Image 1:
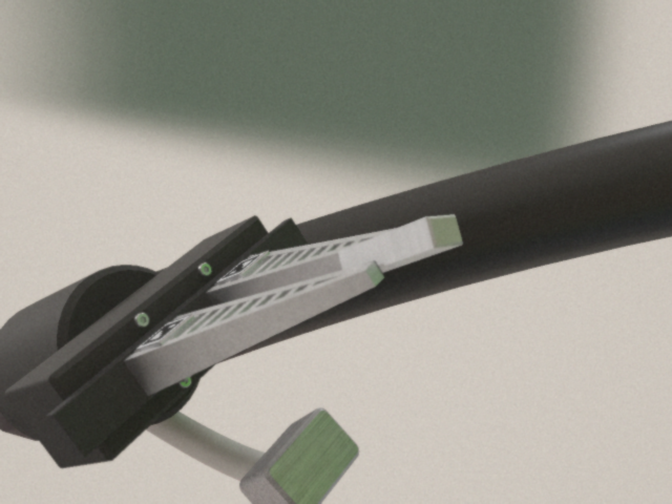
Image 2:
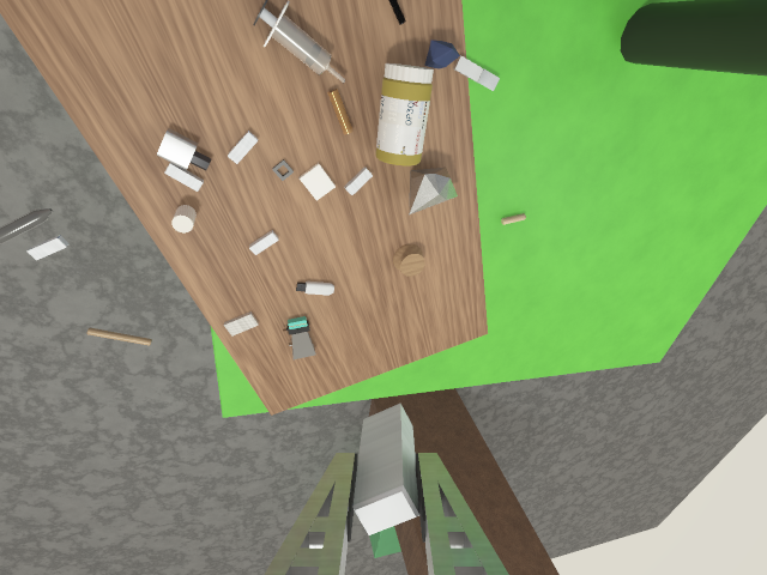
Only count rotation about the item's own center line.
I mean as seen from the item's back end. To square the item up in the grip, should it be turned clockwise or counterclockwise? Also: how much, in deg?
Clockwise, 26°
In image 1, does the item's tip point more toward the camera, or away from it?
Toward
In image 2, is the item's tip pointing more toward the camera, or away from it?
Away
